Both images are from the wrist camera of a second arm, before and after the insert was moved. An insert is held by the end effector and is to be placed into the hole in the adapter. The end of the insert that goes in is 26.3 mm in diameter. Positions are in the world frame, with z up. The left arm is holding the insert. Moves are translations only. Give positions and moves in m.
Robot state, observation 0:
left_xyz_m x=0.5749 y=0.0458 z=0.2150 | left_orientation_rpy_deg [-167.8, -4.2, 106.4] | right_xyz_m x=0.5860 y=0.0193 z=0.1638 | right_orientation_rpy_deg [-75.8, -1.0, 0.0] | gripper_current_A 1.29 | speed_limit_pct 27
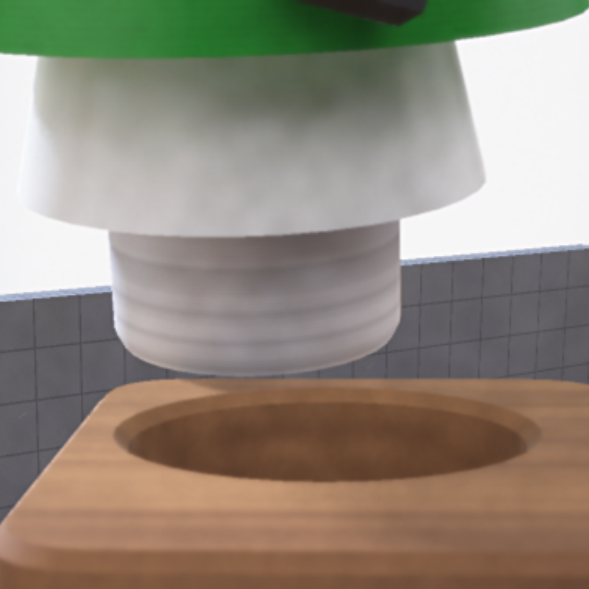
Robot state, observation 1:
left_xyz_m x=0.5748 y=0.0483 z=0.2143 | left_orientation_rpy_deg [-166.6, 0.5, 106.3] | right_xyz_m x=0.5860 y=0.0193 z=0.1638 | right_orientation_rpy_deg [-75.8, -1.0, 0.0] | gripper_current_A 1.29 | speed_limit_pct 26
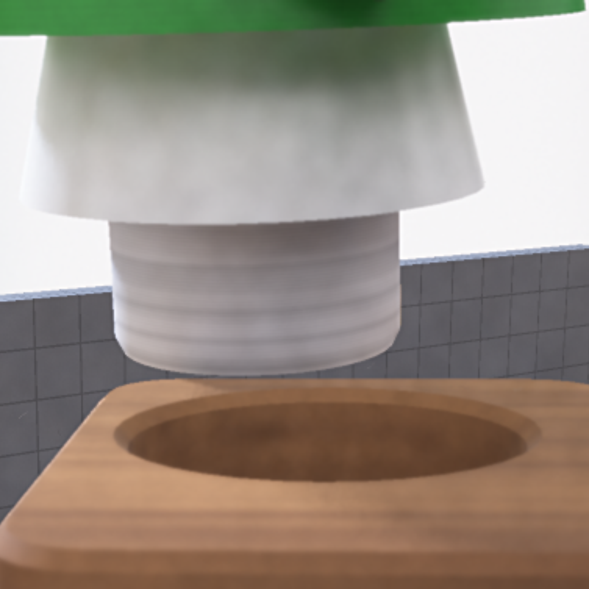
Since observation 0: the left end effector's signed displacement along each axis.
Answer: x=-0.0001 y=0.0025 z=-0.0007

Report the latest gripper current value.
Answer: 1.29 A

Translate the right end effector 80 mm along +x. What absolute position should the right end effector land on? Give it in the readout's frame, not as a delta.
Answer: x=0.6660 y=0.0193 z=0.1638
